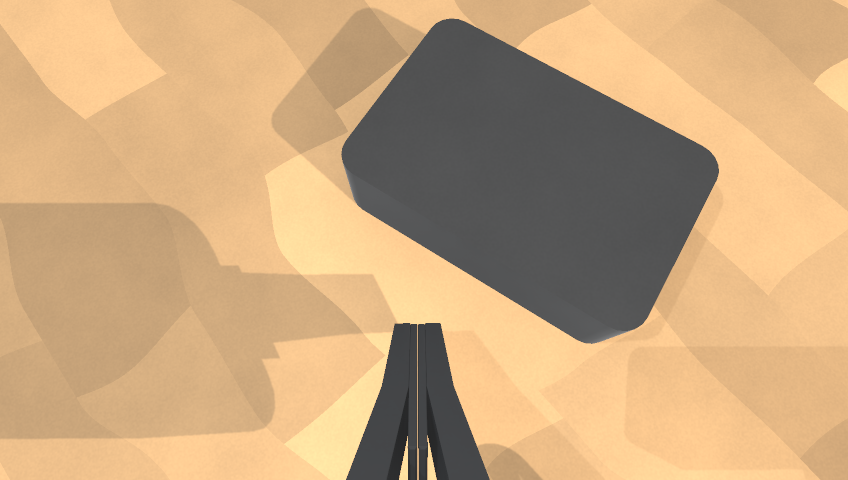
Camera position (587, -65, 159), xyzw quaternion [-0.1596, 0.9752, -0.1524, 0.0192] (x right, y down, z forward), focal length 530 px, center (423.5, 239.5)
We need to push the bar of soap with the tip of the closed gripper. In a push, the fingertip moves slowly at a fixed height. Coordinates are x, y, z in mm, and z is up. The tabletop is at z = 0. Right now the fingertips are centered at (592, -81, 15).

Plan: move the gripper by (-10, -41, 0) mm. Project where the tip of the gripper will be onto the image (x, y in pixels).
(495, 220)

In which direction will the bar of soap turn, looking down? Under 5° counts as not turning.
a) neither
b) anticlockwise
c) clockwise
a

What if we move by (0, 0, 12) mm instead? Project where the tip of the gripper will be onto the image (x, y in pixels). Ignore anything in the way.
(417, 337)

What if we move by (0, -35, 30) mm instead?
(465, 185)

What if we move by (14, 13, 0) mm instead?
(352, 372)

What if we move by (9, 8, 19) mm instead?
(370, 354)

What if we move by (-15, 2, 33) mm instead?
(481, 357)
